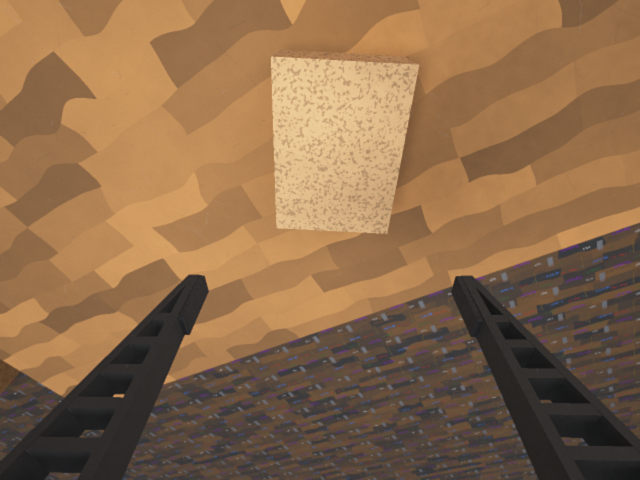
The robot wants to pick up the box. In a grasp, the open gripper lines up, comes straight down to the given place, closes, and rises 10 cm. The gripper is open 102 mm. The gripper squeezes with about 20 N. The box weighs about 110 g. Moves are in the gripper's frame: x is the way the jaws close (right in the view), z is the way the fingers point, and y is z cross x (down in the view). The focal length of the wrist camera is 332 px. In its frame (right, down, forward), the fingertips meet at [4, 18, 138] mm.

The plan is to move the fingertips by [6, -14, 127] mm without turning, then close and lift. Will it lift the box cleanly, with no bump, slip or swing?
Yes

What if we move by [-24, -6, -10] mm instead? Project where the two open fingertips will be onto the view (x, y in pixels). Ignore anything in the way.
[134, 287] and [399, 288]

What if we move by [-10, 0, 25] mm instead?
[202, 248] and [415, 249]

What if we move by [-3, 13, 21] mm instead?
[218, 274] and [427, 275]

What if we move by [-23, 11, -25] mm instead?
[132, 348] and [405, 350]

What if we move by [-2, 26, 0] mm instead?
[215, 325] and [437, 326]

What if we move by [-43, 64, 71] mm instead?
[196, 284] and [340, 285]

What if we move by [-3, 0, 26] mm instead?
[218, 246] and [430, 247]

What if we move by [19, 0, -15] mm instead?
[244, 308] and [515, 310]
